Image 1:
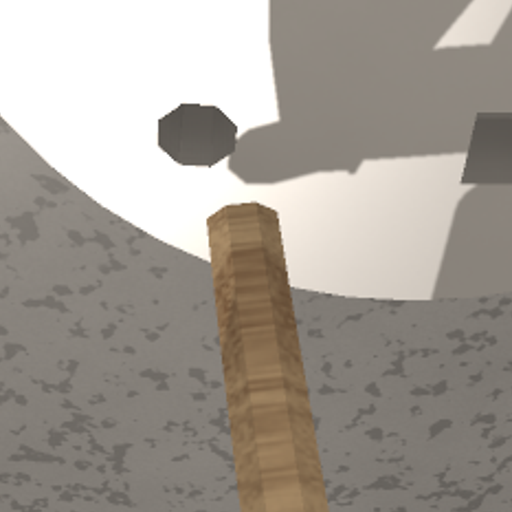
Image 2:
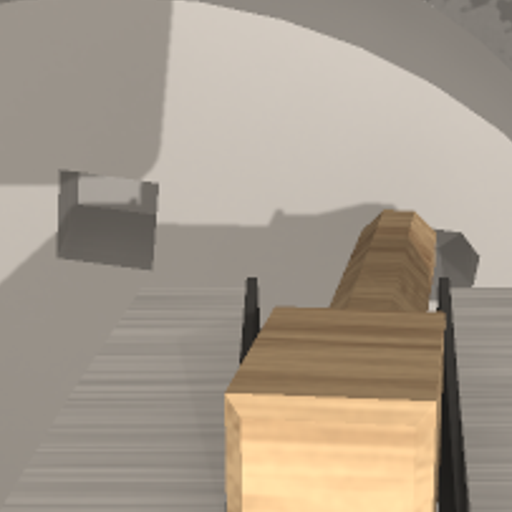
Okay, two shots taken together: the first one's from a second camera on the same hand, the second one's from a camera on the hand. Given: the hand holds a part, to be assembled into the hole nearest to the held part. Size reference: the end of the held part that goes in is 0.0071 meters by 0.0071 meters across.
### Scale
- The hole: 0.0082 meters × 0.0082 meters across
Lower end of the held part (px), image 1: [242, 223]
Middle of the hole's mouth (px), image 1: [196, 135]
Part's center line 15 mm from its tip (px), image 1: [260, 351]
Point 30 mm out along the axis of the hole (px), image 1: [183, 348]
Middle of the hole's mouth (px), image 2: [437, 266]
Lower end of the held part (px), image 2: [398, 247]
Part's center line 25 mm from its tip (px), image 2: [380, 312]
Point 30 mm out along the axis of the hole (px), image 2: [456, 430]
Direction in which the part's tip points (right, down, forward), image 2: [0.09, -0.33, 0.94]
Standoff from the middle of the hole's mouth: 7.5 mm
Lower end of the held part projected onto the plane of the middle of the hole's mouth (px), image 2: [396, 213]
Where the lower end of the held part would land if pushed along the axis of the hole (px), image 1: [242, 177]
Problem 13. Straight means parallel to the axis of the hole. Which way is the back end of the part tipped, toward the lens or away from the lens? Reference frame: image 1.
Away from the lens
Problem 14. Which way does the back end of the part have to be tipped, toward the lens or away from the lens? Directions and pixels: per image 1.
Toward the lens
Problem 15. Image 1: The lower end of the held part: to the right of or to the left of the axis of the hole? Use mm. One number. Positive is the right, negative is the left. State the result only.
4.9
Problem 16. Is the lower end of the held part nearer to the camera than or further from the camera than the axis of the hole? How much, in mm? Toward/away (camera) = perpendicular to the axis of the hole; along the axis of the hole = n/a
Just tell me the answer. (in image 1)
5.4 mm further
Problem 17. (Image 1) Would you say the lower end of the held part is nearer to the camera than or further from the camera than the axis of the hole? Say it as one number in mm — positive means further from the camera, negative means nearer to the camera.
5.4
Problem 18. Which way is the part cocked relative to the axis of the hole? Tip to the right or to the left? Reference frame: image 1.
Left
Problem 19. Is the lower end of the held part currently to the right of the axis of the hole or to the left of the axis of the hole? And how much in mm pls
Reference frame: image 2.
3.7 mm left
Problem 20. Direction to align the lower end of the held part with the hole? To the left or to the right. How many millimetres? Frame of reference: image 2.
3.7 mm right
